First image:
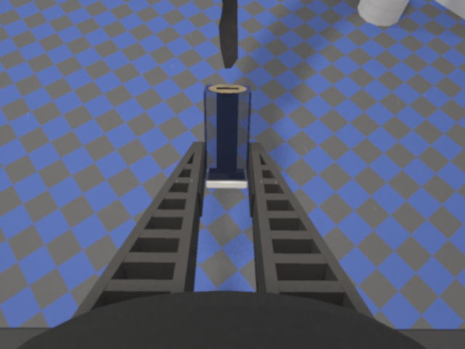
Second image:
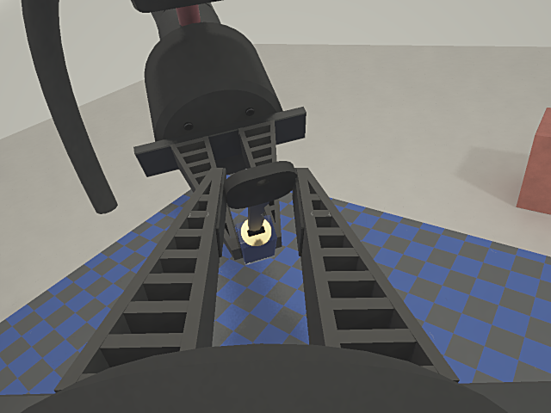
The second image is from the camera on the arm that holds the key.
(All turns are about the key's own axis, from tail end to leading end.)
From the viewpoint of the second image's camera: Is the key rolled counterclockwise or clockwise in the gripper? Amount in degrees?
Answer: counterclockwise, 17°

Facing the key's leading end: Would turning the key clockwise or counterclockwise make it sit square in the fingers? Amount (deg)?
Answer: counterclockwise, 17°
